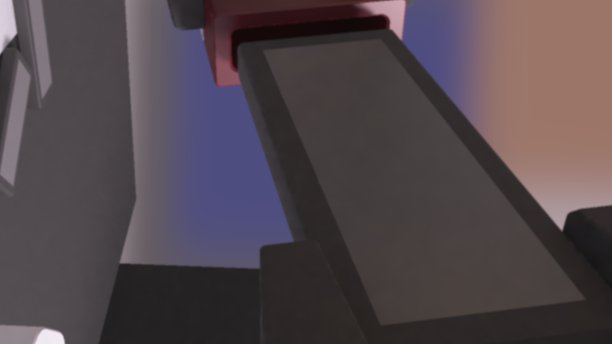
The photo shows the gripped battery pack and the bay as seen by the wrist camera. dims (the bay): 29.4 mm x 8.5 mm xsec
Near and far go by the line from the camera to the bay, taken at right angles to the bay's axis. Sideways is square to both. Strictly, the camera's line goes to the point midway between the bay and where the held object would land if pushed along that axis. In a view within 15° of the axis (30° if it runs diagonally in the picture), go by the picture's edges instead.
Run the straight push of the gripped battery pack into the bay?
Yes. It's lined up and straight, so push it straight in.
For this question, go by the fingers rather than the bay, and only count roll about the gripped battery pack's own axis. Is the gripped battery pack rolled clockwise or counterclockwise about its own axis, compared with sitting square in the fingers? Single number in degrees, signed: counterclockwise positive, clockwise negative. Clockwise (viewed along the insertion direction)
0
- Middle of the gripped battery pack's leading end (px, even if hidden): (313, 51)
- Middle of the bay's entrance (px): (309, 43)
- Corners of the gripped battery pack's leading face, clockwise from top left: (243, 45), (384, 31), (382, 56), (243, 70)
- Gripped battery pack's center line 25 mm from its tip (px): (356, 126)
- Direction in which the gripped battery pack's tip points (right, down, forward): [-0.11, -0.49, 0.86]
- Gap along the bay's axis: 3.1 mm
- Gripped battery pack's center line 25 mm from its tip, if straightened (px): (356, 126)
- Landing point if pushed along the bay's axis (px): (309, 43)
